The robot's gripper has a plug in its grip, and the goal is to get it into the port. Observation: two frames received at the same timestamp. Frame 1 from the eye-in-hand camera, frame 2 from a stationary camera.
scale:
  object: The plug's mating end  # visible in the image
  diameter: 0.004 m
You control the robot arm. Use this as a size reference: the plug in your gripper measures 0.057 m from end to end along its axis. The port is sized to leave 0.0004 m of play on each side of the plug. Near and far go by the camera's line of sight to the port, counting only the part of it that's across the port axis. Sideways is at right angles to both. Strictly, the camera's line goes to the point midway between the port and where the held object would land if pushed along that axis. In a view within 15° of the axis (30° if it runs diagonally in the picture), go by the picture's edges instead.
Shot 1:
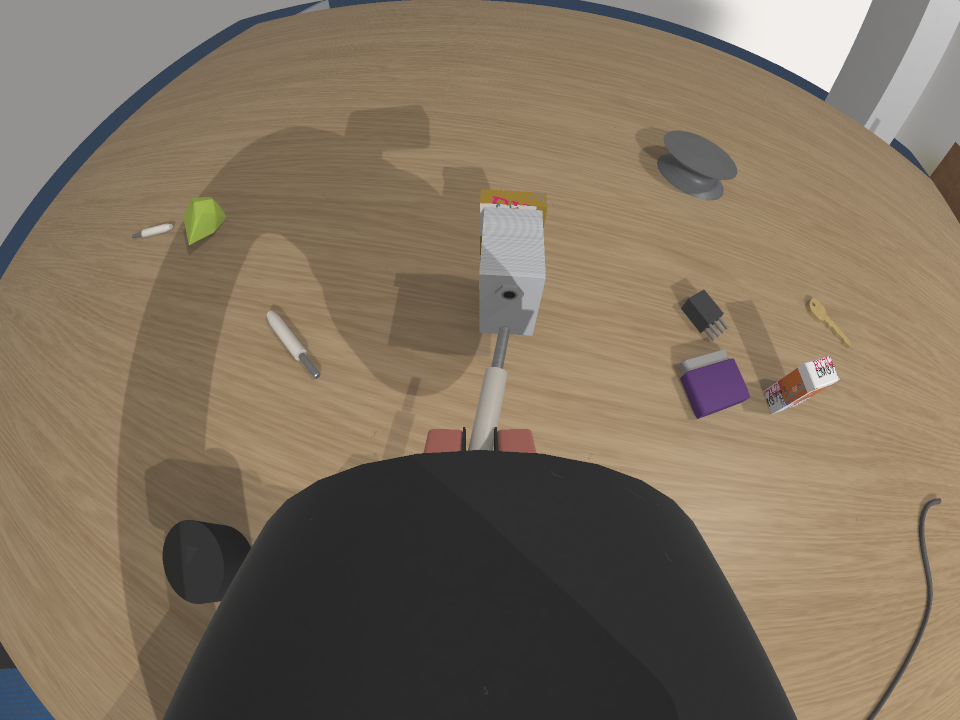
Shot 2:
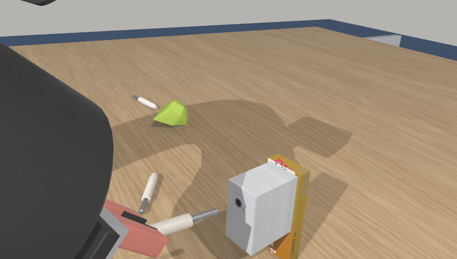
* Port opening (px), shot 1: [509, 295]
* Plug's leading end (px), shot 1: [504, 328]
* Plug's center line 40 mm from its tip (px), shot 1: [483, 433]
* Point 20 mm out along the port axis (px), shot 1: [508, 341]
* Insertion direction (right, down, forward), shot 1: [0.06, -0.90, 0.43]
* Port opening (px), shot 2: [238, 202]
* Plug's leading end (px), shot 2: [217, 210]
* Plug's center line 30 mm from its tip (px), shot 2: [169, 226]
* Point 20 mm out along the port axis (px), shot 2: [211, 215]
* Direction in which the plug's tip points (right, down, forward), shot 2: [0.84, -0.16, 0.52]
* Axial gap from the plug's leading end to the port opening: 14.7 mm
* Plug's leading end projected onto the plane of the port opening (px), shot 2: [236, 201]
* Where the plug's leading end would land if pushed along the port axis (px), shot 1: [505, 294]

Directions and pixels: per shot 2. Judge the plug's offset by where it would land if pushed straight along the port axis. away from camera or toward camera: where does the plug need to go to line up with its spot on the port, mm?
toward camera, 1.0 mm

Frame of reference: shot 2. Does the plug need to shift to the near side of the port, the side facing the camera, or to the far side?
near

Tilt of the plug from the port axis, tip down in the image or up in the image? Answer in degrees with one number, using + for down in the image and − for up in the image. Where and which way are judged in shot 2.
7

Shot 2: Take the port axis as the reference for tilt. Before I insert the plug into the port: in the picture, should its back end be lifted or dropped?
Dropped

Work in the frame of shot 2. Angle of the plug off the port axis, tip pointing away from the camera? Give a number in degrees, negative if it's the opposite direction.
-4

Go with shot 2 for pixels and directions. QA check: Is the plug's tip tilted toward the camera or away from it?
The tip is tilted 4° toward the camera.
